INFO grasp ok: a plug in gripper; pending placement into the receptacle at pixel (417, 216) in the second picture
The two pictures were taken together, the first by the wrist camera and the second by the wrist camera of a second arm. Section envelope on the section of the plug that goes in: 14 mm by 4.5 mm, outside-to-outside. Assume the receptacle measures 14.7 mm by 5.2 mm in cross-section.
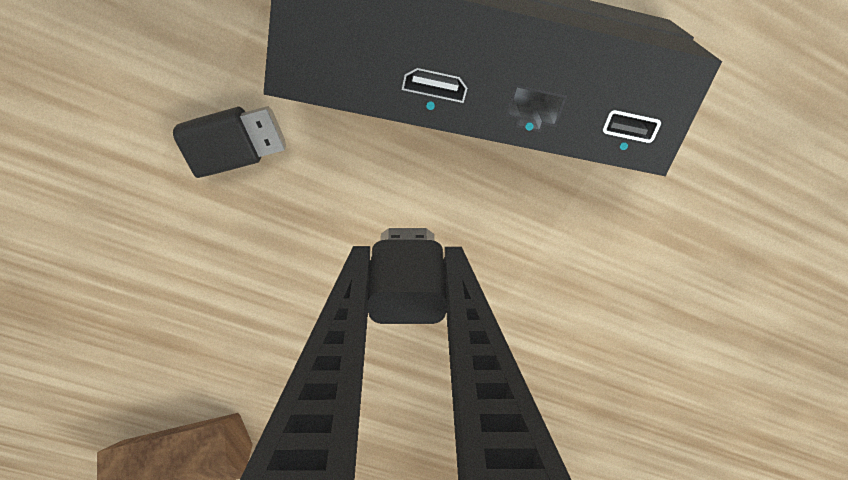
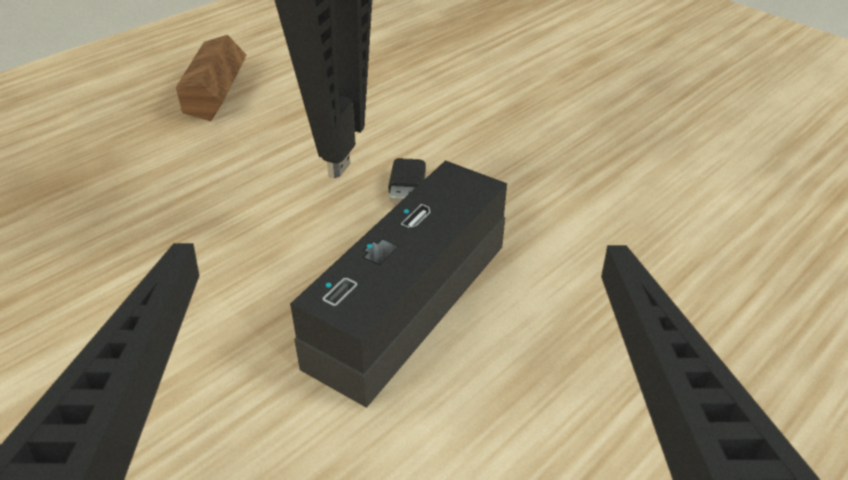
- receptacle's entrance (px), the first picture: [435, 84]
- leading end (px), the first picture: [407, 234]
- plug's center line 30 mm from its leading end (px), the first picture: [407, 308]
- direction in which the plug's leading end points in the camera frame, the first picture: [-0.02, -0.56, 0.83]
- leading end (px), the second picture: [340, 169]
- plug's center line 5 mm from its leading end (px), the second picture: [339, 159]
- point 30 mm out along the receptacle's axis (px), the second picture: [417, 156]
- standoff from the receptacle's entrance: 9.3 mm
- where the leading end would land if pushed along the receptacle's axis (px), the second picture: [342, 187]
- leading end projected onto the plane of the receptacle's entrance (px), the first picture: [407, 216]
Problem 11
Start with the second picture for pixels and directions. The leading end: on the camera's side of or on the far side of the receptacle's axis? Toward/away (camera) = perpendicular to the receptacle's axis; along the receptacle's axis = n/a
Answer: far side
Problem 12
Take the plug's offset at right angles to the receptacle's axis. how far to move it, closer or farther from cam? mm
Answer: closer, 22.1 mm
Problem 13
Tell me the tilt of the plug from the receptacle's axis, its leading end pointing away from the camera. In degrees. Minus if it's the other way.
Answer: 0.0
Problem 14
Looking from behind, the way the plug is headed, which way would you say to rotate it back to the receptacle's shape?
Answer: Clockwise.
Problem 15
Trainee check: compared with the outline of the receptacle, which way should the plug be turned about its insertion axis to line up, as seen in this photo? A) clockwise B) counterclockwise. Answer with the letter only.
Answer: A
